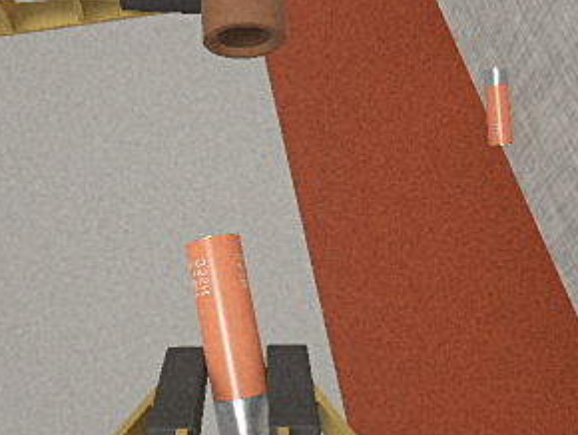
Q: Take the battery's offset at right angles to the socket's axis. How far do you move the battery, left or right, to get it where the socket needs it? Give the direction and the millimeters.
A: 9.8 mm right
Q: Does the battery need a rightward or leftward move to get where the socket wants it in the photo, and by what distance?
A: Rightward, 9.8 mm
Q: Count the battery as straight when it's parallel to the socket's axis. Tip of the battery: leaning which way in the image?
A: Left
